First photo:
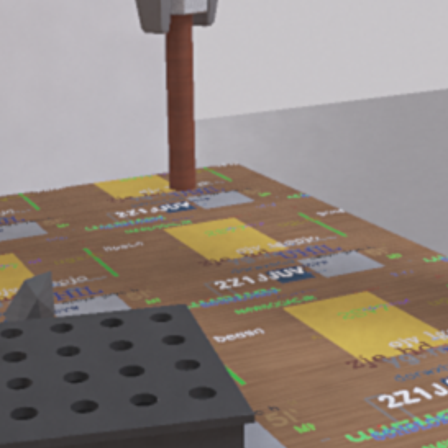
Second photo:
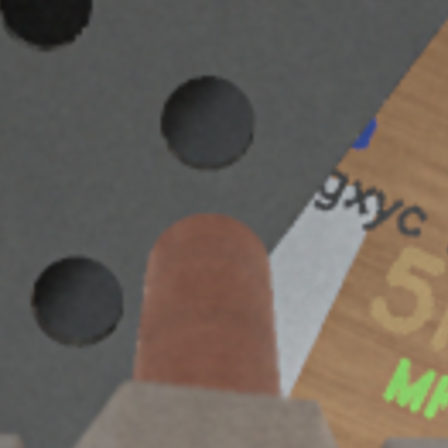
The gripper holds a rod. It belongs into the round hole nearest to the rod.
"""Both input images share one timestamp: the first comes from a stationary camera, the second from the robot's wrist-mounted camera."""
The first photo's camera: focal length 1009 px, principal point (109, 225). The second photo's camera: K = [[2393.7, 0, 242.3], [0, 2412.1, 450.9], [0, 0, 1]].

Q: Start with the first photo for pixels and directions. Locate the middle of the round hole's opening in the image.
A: (187, 364)
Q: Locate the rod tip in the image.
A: (182, 187)
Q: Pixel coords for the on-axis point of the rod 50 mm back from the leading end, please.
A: (179, 56)
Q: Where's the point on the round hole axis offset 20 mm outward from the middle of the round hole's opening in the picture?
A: (185, 319)
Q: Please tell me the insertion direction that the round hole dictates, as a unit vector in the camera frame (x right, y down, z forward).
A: [0.05, 0.95, 0.30]
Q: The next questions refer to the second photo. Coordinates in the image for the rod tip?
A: (208, 274)
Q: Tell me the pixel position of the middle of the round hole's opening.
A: (208, 123)
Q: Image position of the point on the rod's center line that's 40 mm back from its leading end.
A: (206, 413)
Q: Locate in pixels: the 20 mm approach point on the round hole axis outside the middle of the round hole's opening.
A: (208, 156)
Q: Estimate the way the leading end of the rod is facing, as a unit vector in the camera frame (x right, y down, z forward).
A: [-0.01, -0.30, 0.95]
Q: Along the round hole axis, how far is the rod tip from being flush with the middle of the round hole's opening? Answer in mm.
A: 74.6 mm
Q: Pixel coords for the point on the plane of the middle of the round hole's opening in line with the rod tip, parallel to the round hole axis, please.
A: (208, 123)
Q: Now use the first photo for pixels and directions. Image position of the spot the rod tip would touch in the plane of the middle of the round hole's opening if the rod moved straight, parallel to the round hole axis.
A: (187, 364)
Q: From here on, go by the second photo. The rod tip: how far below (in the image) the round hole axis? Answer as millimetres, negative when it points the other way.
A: 0.0
